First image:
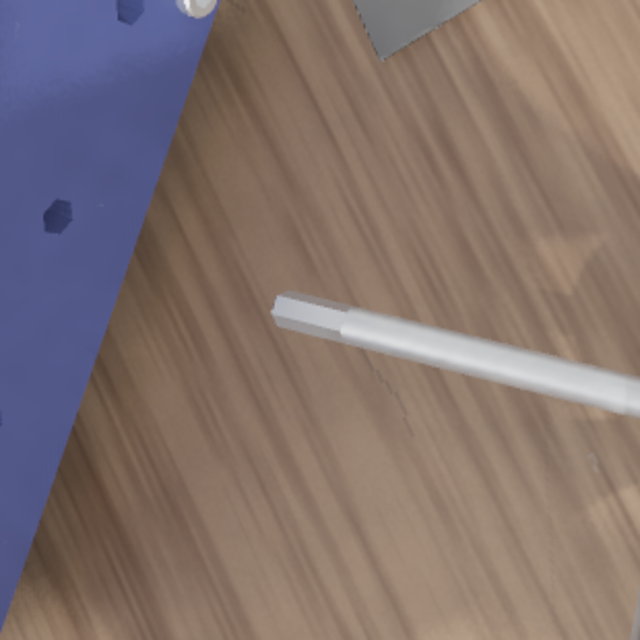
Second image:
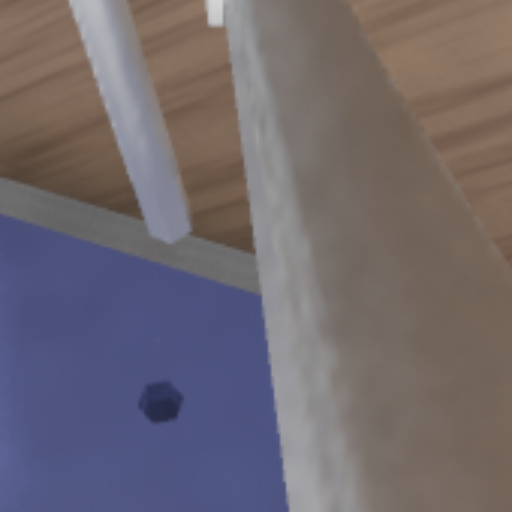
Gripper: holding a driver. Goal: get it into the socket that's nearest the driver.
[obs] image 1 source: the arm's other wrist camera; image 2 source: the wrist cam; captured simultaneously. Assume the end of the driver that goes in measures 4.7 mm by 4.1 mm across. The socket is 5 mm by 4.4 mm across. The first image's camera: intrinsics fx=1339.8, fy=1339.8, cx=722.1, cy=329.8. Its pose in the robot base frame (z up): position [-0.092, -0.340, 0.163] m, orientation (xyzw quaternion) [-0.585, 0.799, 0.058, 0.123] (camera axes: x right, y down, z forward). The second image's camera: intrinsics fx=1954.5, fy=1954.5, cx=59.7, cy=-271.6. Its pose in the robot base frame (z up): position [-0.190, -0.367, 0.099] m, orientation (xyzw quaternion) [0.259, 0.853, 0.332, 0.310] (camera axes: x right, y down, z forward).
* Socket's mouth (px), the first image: [58, 216]
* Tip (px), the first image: [281, 307]
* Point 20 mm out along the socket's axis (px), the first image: [185, 270]
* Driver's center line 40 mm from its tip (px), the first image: [577, 382]
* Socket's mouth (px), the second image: [160, 401]
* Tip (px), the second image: [171, 223]
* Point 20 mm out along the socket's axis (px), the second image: [150, 322]
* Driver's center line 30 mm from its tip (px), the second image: [113, 46]
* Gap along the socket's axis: 30.3 mm
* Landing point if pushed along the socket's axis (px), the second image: [184, 352]
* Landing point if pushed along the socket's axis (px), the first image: [91, 227]
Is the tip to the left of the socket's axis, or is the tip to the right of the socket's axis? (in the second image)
Right
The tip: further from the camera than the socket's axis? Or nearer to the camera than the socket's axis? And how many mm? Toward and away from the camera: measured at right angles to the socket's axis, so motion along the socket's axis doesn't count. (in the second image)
Further, 5.2 mm
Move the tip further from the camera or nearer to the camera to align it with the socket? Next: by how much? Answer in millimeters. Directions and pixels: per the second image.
Nearer, 5.2 mm
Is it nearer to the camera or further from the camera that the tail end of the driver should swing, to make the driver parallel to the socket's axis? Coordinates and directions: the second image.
Nearer
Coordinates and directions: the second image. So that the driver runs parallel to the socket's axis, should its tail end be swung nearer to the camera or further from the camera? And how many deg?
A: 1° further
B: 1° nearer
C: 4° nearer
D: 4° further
C
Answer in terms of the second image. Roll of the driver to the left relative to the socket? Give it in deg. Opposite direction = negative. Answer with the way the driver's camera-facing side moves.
-21
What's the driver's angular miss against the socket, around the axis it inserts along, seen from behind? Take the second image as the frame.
21 degrees counterclockwise
